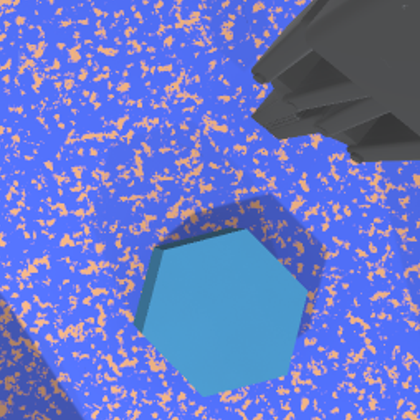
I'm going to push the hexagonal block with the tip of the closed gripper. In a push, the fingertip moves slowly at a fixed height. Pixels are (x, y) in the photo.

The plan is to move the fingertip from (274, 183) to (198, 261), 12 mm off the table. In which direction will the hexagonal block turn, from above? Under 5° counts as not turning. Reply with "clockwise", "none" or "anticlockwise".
anticlockwise
